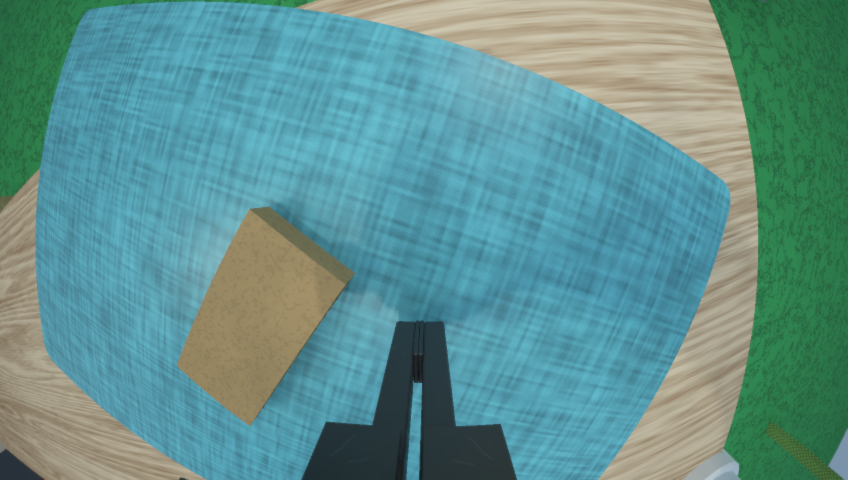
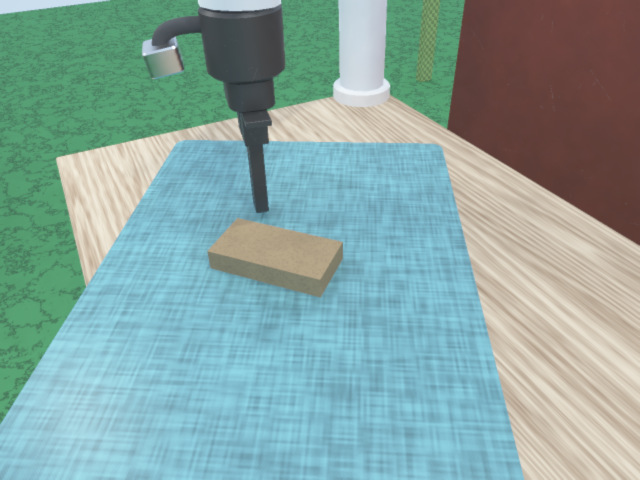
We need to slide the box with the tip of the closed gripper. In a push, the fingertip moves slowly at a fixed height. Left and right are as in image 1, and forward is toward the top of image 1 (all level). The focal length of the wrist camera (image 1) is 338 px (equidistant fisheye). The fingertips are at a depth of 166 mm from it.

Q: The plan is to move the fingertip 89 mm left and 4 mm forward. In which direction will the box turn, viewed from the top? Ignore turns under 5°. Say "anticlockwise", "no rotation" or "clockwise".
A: anticlockwise

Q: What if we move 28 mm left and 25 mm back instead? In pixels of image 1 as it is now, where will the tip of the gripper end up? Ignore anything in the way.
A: [368, 373]
